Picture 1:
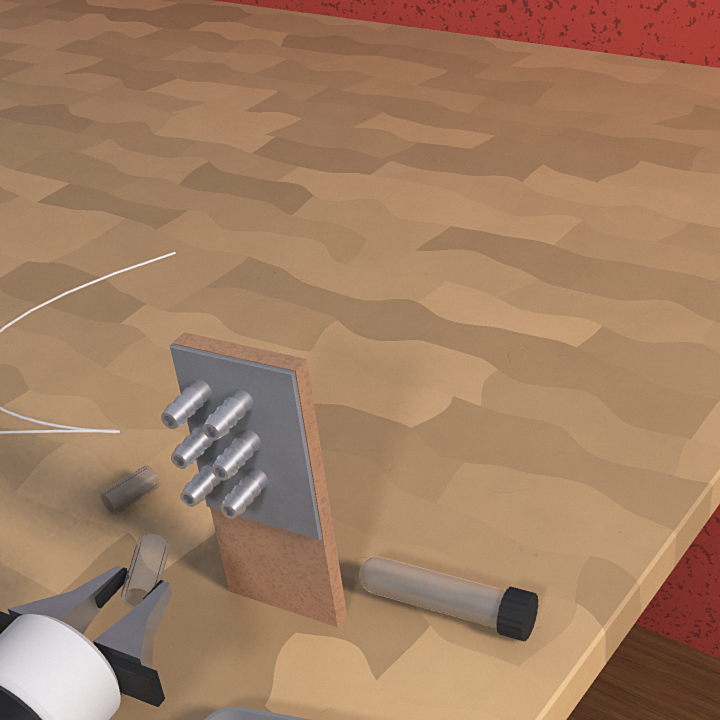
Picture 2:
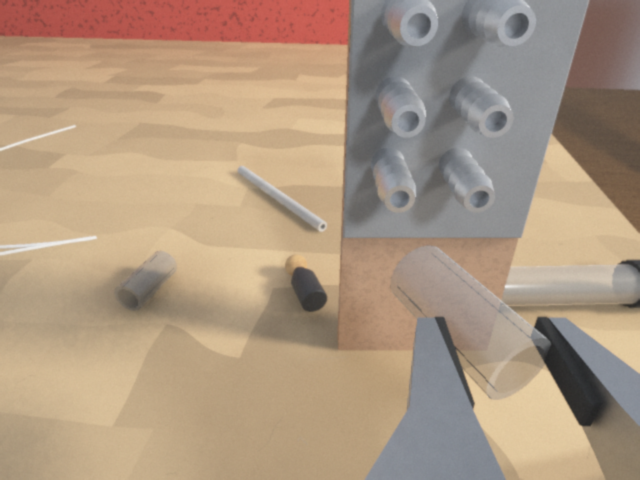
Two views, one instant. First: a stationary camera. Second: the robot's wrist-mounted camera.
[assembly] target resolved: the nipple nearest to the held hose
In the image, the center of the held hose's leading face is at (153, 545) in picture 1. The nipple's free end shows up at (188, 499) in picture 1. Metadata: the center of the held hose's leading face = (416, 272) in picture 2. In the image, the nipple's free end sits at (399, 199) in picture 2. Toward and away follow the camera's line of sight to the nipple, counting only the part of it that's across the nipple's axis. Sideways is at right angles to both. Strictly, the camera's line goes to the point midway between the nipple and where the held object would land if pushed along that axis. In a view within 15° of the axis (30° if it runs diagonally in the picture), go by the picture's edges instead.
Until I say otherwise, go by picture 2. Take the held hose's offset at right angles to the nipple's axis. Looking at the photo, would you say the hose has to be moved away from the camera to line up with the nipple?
No
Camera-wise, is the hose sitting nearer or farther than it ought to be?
farther
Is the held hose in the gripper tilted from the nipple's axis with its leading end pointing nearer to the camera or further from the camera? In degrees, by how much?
11° nearer
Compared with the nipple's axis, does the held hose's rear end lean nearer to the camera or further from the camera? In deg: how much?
11° further
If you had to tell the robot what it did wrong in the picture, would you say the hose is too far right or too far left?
I'd say it's too far left.
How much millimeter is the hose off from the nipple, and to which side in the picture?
2.0 mm to the left
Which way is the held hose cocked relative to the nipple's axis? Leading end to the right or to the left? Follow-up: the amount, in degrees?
23° left
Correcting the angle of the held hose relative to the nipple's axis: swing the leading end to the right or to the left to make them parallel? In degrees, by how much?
23° right
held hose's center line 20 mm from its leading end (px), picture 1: (144, 574)
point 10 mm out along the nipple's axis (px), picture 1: (176, 511)
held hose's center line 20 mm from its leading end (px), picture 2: (467, 320)
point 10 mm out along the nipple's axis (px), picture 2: (405, 214)
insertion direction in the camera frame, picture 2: [0.00, -0.52, 0.85]
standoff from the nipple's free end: 32.2 mm
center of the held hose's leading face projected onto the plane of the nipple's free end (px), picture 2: (397, 213)
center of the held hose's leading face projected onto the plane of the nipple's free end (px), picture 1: (189, 506)
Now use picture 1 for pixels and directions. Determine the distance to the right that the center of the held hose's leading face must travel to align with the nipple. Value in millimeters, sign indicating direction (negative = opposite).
-3.2
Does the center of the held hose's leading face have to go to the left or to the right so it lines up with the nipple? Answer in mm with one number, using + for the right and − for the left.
-3.2
